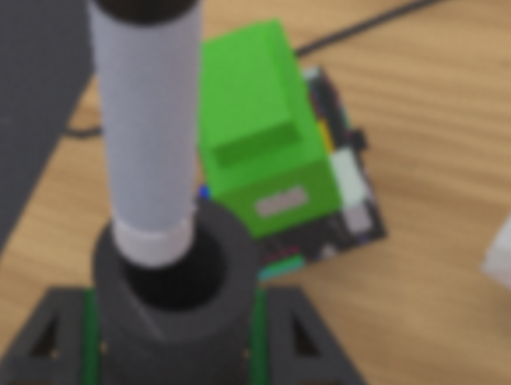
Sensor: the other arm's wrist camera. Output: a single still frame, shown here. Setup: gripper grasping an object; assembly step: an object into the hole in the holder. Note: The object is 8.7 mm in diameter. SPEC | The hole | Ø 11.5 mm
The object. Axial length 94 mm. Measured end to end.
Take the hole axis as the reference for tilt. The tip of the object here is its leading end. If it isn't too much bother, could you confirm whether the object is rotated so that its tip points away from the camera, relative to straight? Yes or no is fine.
Yes
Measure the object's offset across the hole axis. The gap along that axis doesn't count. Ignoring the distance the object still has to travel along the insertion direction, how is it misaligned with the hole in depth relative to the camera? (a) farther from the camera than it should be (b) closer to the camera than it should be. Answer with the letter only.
a
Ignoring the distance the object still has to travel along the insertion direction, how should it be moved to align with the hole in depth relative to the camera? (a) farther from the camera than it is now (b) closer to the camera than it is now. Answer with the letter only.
b
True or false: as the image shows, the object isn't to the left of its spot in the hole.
False
